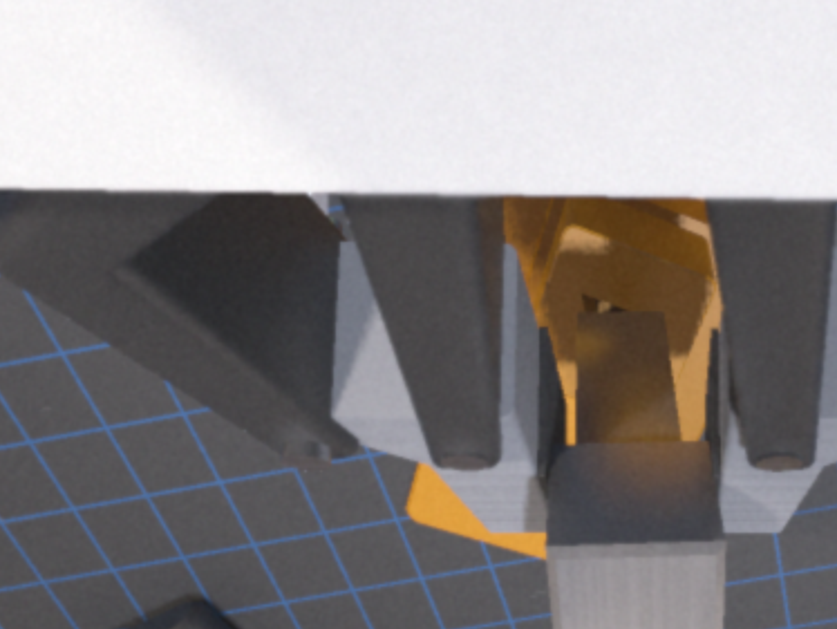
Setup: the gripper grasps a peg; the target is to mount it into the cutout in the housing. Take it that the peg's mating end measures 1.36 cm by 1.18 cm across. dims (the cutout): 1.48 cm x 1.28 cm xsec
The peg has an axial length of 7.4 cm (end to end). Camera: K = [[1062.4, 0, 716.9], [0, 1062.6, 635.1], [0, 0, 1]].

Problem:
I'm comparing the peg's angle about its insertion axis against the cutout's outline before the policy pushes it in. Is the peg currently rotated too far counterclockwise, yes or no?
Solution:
Yes.
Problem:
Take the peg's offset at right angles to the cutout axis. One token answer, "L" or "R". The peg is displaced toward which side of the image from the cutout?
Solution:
R
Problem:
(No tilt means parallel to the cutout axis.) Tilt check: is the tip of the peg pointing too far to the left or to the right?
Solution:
left
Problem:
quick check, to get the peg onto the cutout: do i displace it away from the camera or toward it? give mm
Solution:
away from the camera, 2.8 mm
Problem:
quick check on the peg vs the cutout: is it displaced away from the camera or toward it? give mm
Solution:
toward the camera, 2.8 mm
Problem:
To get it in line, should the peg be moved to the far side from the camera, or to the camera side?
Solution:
To the far side from the camera, 2.8 mm.
